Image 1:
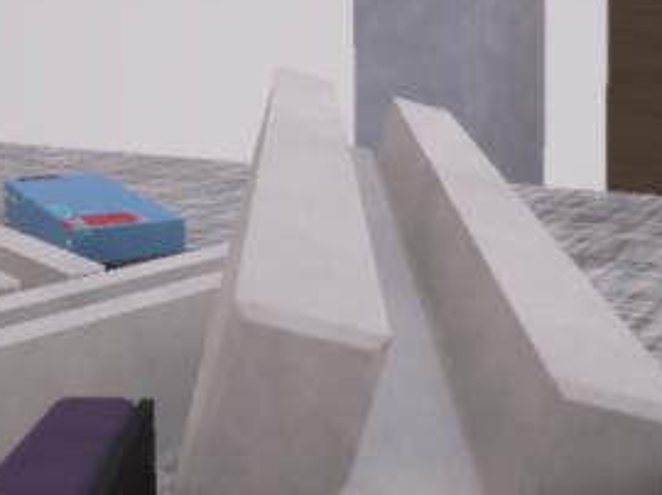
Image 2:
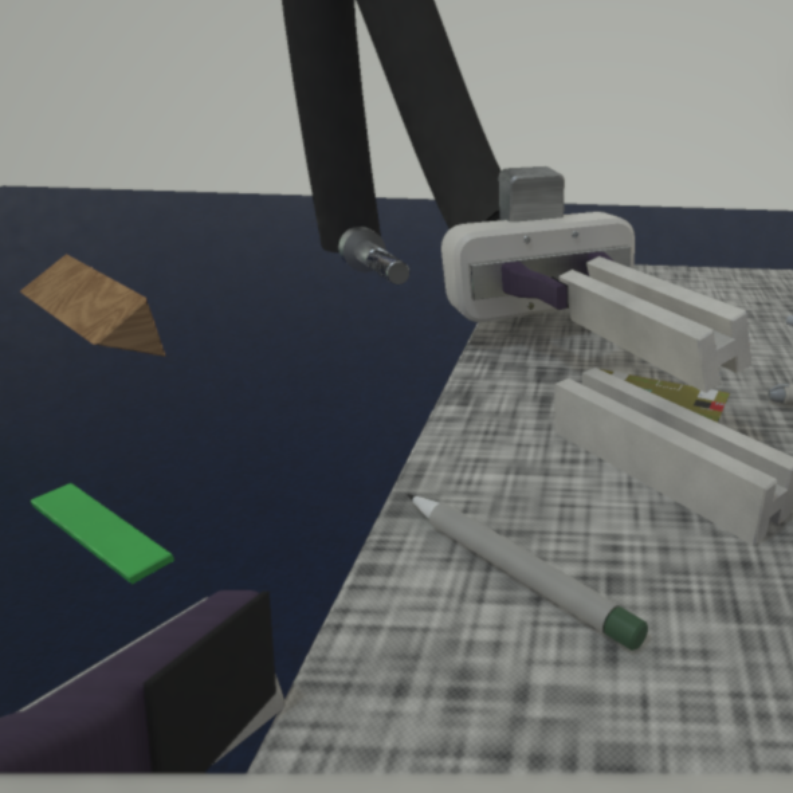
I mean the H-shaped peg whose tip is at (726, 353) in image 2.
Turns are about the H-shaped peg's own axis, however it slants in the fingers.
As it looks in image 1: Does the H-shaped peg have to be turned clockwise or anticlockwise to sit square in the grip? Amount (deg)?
Anticlockwise, 16°
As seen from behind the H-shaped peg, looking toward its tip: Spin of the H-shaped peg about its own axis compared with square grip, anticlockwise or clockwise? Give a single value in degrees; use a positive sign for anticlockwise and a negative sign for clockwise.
-16
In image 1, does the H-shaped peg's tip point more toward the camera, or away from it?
Away
